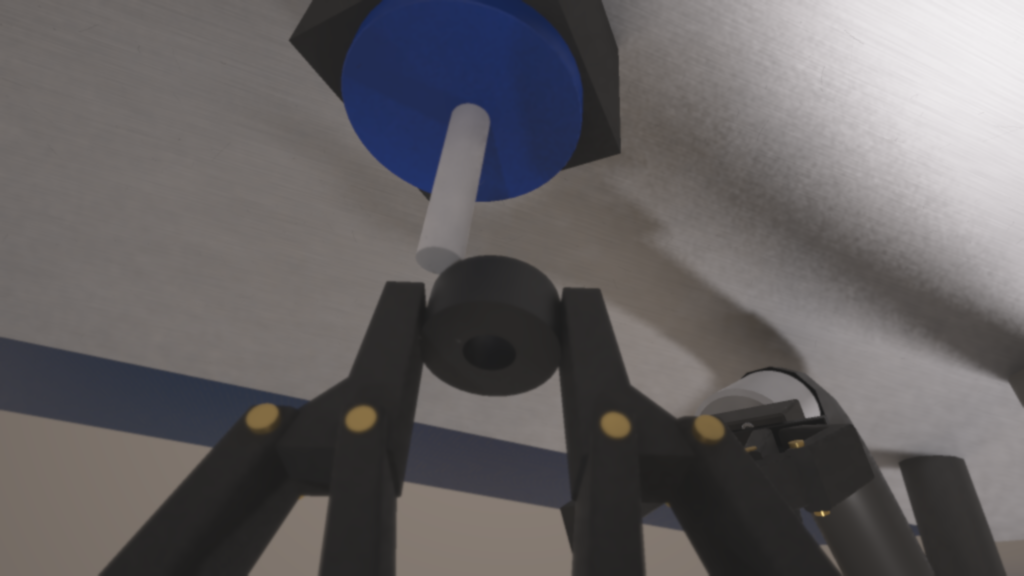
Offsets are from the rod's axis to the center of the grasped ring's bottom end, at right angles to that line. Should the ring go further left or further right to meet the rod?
left
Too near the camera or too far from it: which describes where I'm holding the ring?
Too far from it.
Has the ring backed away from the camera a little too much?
Yes
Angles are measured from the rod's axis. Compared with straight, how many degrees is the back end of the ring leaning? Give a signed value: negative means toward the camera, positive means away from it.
-15.3°
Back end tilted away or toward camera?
toward
